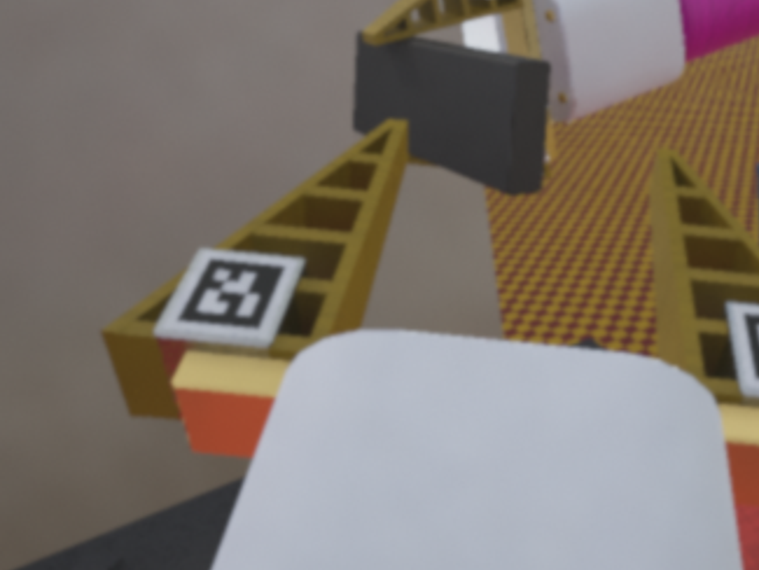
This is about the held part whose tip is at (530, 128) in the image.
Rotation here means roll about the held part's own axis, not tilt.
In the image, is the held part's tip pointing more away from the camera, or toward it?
toward
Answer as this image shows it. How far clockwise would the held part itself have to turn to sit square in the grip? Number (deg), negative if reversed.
-16
